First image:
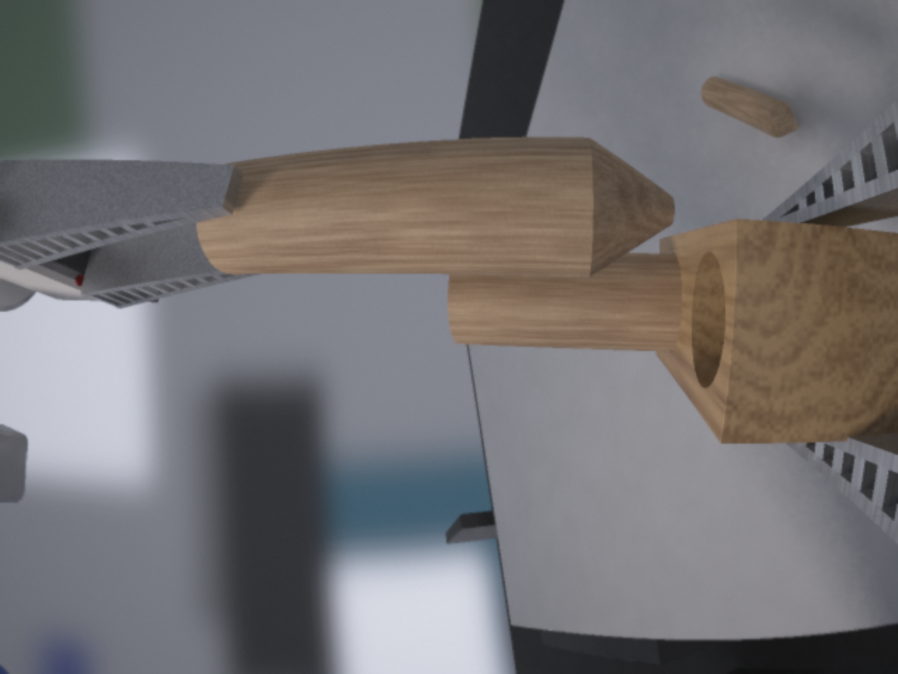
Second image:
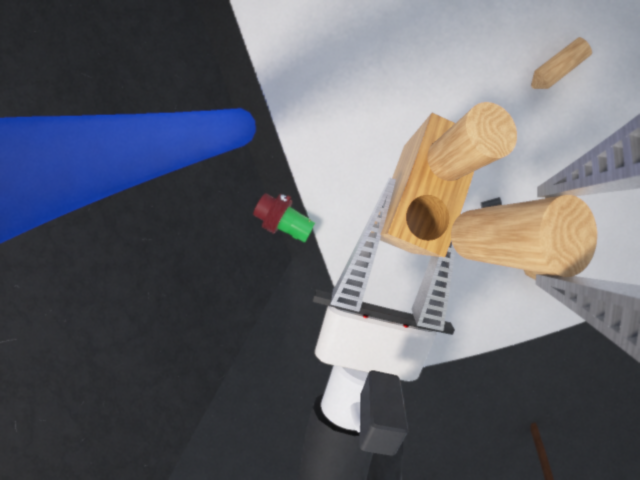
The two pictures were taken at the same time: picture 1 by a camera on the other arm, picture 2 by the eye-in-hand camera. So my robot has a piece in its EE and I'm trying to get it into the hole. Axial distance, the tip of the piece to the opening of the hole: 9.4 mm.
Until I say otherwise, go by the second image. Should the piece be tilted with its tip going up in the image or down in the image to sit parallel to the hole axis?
down
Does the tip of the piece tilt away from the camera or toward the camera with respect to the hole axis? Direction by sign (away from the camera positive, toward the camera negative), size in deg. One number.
0
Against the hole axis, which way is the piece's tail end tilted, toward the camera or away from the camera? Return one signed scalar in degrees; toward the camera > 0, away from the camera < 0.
0
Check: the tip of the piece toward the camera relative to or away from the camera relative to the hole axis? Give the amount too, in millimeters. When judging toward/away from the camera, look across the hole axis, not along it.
away, 19 mm
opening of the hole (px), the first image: [706, 319]
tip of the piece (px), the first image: [671, 210]
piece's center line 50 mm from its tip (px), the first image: [447, 206]
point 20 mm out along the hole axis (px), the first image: [621, 317]
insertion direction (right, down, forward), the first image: [0.97, 0.03, -0.25]
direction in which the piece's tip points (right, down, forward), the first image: [0.97, 0.04, -0.23]
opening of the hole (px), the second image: [428, 217]
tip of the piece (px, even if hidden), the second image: [462, 234]
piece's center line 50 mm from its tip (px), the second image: [498, 235]
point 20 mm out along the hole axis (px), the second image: [437, 215]
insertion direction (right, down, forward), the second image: [0.00, 0.04, 1.00]
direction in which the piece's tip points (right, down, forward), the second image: [0.00, 0.01, 1.00]
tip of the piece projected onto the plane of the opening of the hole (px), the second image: [457, 235]
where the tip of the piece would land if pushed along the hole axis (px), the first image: [712, 212]
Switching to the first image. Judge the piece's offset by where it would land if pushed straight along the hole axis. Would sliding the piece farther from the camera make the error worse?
No
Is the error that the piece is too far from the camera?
No
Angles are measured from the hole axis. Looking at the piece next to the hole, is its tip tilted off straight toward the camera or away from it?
Its tip is tilted off away from the camera.
